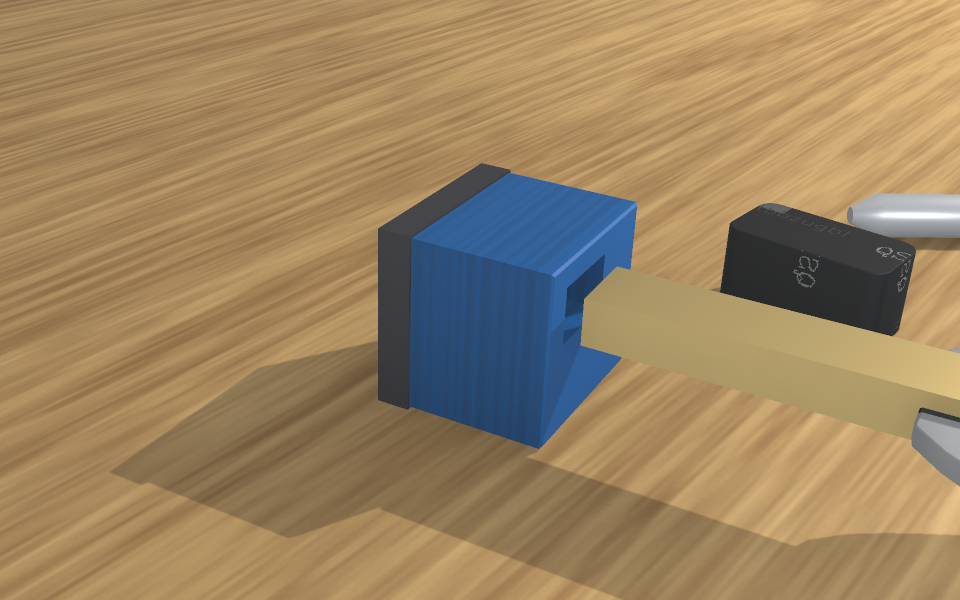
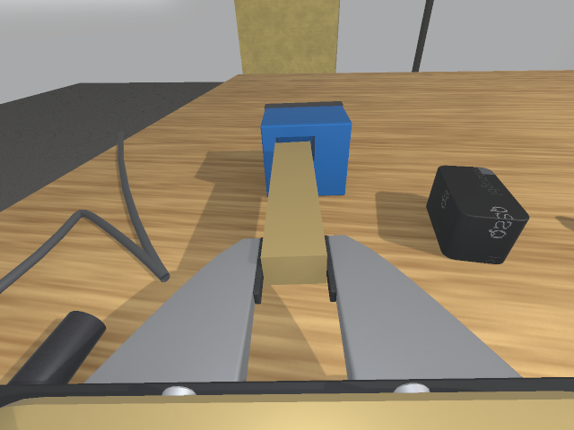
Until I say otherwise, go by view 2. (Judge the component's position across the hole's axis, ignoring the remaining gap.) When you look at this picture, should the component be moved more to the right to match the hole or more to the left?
right
